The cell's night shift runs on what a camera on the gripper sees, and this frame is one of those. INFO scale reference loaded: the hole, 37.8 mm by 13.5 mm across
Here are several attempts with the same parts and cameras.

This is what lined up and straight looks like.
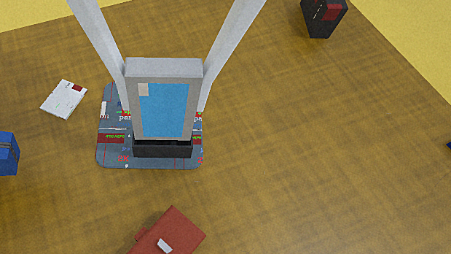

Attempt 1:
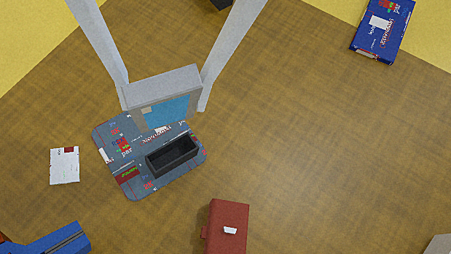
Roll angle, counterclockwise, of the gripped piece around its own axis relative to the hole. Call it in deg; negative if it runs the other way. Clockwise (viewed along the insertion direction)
-15

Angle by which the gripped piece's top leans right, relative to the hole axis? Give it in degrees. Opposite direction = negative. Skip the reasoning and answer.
-1

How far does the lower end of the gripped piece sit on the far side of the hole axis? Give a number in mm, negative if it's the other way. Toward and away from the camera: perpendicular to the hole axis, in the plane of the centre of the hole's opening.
9.3

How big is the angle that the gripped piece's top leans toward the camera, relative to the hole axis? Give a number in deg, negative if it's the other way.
16

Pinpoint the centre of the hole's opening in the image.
x=172, y=151

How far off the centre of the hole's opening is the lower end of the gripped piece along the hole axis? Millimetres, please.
37.0 mm

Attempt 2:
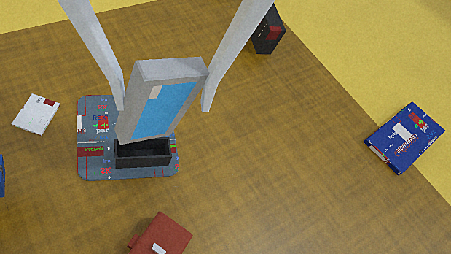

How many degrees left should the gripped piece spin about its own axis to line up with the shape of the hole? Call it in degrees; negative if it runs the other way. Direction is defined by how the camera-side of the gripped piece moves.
15

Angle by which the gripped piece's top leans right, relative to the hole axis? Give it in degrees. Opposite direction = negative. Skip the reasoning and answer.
9

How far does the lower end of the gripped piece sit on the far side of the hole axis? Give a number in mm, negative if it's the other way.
-0.6

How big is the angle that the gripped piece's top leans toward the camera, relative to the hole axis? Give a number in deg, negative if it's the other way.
-2

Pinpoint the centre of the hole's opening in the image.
x=143, y=147

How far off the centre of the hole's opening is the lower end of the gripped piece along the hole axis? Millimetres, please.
20.9 mm

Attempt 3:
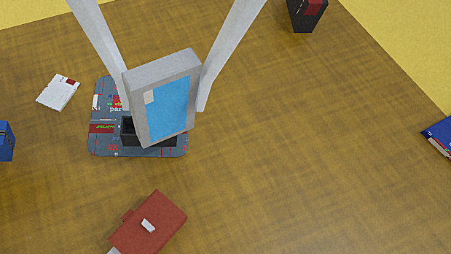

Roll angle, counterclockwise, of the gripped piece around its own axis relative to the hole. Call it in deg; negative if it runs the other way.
25

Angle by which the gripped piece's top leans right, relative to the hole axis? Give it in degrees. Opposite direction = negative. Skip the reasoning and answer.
-2

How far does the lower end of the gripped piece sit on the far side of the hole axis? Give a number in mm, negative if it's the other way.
-12.8

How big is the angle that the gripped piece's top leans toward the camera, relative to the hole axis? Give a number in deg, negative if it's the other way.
1

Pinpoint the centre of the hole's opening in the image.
x=149, y=125

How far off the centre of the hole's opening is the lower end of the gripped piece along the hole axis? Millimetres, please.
11.9 mm

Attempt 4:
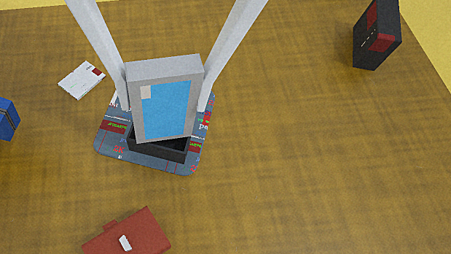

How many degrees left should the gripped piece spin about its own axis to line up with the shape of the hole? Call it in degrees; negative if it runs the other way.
25

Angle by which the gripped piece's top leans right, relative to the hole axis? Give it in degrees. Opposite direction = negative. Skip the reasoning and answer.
1

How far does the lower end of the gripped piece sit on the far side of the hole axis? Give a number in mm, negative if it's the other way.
0.9

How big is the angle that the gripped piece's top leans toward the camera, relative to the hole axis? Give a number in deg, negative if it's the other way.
0

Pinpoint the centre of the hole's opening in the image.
x=158, y=136

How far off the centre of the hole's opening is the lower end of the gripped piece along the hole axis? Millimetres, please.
2.2 mm

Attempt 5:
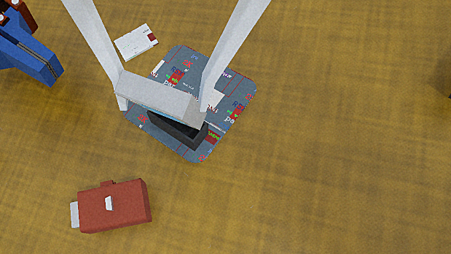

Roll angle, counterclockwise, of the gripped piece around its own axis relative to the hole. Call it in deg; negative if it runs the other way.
11

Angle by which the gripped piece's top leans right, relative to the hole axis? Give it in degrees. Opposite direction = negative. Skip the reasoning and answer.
-10

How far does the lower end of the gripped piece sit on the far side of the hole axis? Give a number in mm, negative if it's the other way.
1.0

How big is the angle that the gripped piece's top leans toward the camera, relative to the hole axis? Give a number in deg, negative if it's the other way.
18

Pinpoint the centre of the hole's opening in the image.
x=176, y=117

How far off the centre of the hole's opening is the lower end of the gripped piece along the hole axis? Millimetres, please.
4.3 mm

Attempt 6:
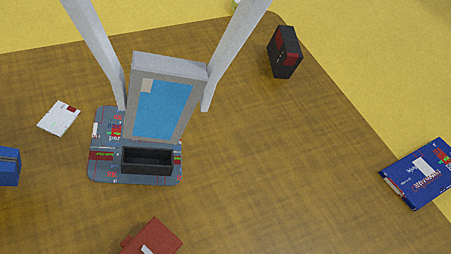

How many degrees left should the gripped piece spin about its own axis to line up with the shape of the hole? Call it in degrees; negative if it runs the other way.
0

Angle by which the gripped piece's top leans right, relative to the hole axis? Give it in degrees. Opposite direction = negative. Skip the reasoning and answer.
6

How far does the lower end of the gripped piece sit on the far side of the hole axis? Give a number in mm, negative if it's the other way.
-3.4

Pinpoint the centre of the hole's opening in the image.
x=147, y=156

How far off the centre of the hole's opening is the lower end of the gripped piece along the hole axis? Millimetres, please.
36.1 mm

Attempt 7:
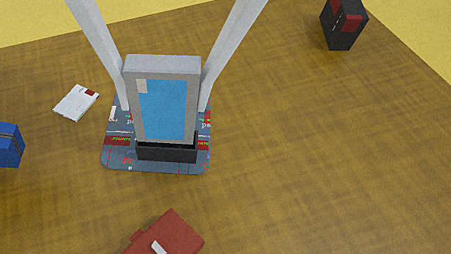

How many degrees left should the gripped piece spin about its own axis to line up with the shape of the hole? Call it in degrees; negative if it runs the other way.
0

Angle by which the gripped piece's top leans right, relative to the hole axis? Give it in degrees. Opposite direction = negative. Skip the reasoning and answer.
0

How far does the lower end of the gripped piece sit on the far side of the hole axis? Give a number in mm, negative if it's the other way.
0.4

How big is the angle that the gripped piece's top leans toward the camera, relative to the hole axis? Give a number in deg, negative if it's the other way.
0

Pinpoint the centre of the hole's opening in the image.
x=167, y=138

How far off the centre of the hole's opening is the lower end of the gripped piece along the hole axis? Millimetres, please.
2.7 mm
